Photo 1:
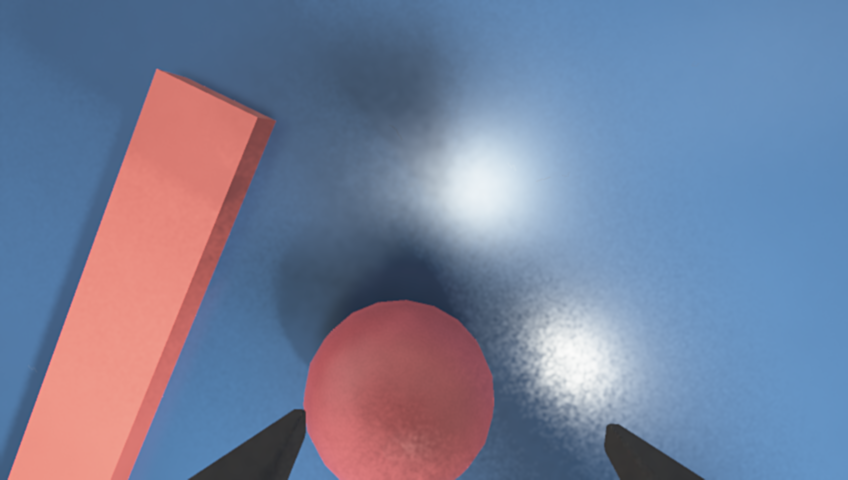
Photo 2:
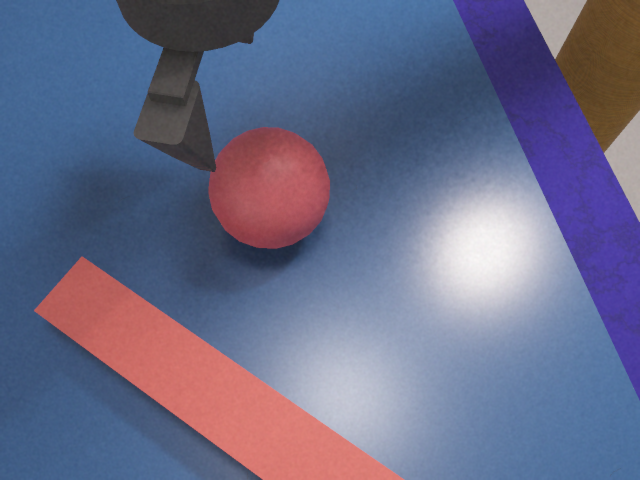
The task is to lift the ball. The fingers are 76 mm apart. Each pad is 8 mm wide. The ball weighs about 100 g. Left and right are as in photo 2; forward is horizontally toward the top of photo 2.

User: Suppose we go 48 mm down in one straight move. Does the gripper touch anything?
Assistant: Yes.
